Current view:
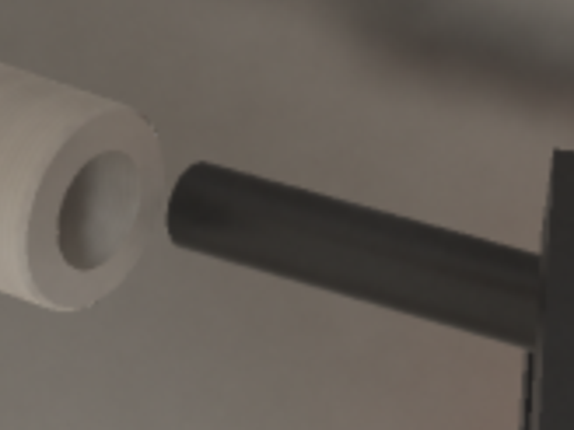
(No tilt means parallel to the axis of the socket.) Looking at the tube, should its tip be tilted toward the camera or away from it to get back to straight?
toward

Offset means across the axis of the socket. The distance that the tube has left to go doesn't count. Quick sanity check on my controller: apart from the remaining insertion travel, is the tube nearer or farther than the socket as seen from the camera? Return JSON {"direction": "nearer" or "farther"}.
{"direction": "farther"}

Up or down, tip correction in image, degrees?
Up 3°

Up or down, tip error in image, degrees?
Down 3°

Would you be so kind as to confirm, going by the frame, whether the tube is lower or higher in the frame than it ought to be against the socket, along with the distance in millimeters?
Higher, 3 mm

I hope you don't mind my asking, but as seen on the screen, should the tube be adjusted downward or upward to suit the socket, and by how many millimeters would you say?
Downward, 3 mm
